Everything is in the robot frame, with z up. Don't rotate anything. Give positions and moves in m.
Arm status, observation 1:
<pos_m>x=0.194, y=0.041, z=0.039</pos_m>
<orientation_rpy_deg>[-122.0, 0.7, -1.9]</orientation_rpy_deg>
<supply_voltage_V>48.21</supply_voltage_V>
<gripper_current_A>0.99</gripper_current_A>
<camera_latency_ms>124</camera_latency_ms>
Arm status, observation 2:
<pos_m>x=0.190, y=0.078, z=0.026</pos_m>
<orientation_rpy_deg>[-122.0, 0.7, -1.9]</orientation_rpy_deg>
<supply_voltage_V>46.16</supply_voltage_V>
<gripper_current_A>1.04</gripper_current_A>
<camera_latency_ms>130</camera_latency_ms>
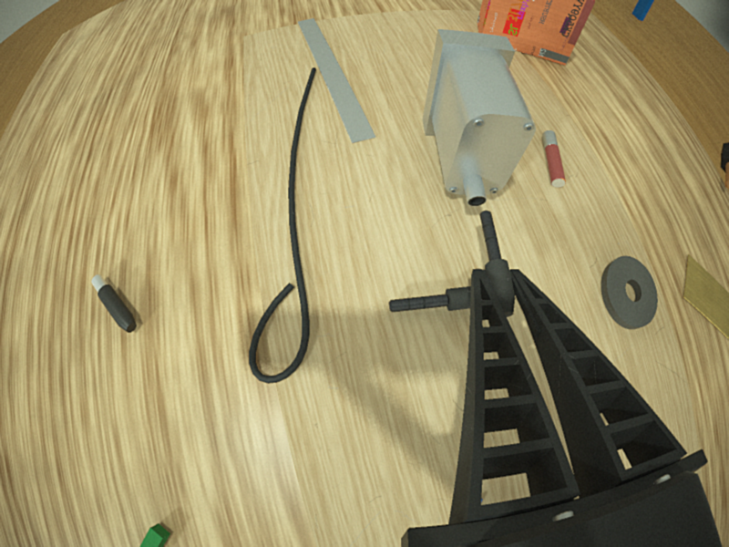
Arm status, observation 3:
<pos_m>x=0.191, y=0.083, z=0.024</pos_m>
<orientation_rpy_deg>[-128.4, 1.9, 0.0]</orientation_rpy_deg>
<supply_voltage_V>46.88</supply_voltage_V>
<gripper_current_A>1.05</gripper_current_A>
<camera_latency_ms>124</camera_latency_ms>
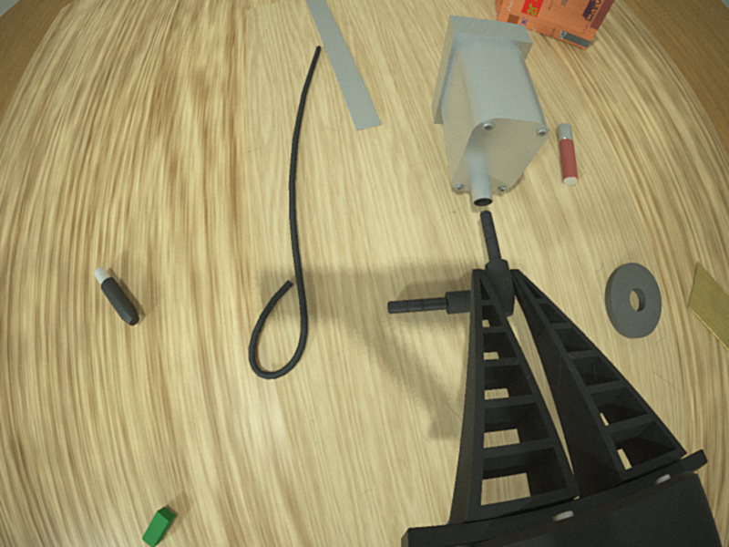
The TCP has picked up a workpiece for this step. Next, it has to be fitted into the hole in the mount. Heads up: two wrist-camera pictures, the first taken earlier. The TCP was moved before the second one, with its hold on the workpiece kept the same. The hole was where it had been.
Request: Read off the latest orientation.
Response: [-128.4, 1.9, 0.0]

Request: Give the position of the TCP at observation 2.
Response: x=0.190, y=0.078, z=0.026
